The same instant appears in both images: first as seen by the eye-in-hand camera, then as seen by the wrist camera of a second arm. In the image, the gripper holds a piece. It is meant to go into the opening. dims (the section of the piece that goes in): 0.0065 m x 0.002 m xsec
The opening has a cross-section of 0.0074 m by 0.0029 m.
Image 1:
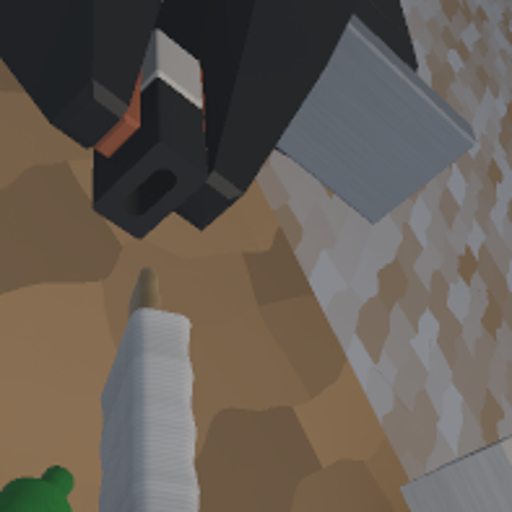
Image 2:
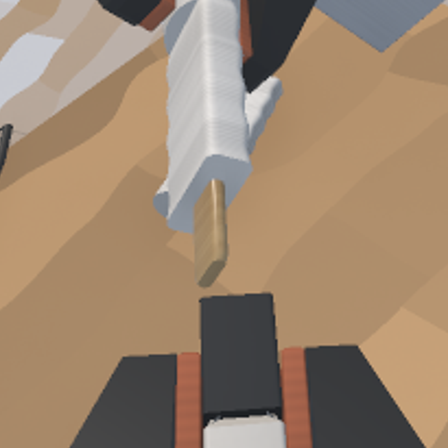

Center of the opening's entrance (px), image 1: [149, 192]
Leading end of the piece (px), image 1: [143, 285]
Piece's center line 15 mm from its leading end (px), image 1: [144, 390]
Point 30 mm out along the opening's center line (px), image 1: [153, 398]
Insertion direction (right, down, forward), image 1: [-0.08, -0.75, 0.66]
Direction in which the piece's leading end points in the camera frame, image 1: [-0.08, -0.75, 0.66]
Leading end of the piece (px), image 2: [211, 274]
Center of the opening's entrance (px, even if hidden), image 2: [237, 327]
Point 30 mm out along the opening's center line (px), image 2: [225, 118]
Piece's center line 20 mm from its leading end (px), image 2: [206, 143]
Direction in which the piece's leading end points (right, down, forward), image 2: [0.13, 0.76, -0.64]
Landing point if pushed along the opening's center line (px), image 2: [214, 350]
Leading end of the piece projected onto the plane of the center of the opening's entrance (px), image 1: [142, 226]
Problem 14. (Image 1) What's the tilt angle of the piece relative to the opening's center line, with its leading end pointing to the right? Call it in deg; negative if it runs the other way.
0
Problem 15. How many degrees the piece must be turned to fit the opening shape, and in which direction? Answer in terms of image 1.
25° clockwise
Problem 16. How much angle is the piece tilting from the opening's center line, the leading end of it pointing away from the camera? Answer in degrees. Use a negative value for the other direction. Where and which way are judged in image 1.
0
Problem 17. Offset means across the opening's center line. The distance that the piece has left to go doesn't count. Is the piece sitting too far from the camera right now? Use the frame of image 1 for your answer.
Yes
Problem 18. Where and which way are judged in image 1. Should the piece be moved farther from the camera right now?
No
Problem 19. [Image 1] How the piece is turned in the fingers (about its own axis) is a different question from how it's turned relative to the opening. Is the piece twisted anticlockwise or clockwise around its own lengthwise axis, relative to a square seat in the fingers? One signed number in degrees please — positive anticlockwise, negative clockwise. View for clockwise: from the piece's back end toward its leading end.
-16
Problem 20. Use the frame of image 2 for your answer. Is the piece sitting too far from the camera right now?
Yes
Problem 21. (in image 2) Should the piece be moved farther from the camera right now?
No
